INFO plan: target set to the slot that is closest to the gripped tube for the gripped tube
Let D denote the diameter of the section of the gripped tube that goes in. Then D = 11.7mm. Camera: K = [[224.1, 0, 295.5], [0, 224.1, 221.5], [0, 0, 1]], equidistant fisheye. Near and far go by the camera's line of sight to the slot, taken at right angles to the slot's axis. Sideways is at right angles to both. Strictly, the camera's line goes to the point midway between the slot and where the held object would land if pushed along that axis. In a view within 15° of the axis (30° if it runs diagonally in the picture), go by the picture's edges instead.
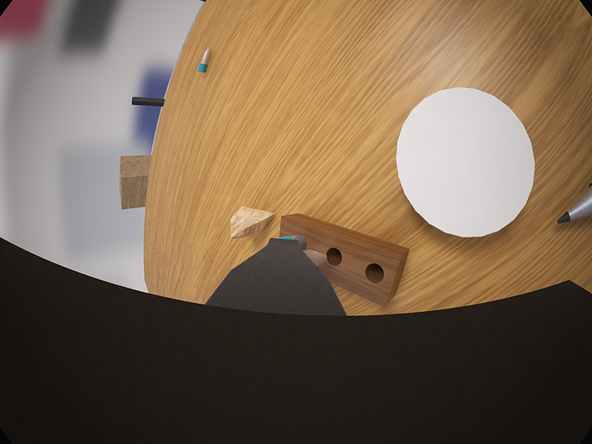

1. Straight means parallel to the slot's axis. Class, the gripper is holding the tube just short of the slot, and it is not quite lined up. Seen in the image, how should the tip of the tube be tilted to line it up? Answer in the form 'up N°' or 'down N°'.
up 13°

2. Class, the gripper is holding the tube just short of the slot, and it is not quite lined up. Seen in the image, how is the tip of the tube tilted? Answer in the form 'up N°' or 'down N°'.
down 13°

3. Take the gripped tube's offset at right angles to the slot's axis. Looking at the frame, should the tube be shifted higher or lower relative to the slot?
Lower

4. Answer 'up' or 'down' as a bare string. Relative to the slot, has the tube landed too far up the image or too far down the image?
up

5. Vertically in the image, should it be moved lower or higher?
Lower

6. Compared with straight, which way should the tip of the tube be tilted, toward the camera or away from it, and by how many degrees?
Away from the camera, 17°

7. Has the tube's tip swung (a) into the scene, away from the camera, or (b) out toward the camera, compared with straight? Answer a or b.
b

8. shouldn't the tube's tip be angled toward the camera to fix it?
no
